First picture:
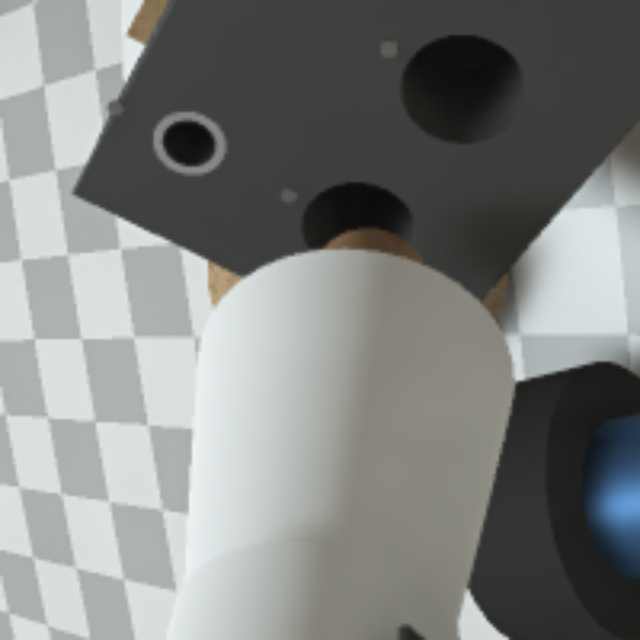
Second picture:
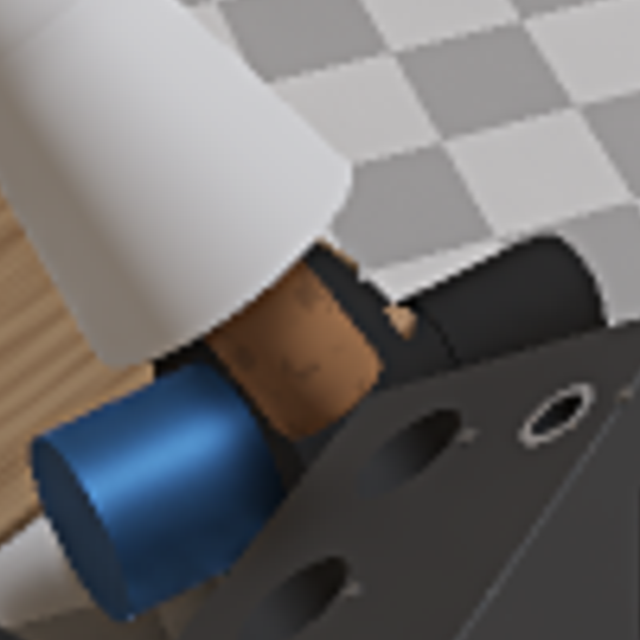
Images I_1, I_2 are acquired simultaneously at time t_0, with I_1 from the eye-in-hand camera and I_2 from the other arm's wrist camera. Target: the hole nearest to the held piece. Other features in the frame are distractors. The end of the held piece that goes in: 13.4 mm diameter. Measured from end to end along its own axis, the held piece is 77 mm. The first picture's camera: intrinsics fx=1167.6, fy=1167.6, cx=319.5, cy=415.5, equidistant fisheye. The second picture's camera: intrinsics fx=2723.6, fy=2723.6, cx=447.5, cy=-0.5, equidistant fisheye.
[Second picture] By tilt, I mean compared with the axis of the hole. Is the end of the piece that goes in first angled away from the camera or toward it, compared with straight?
away
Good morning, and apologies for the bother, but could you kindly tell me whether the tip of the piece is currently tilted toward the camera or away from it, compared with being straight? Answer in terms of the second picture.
Away
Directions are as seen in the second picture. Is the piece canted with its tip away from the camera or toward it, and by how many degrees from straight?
Tip away from the camera, 2°
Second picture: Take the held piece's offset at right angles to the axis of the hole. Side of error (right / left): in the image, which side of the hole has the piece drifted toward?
Left
